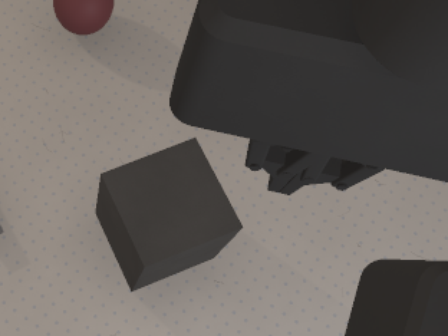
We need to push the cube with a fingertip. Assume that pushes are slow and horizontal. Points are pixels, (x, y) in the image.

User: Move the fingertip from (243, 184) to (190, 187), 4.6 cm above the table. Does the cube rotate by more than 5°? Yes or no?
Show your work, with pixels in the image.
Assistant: In the image, it goes mostly left.
The center of mass is at (161, 219). Projected to the push's height, it's at (165, 211).
The push's line passes above the center of mass.
Pushing left, above the center of mass, turns it counterclockwise.
Answer: Yes
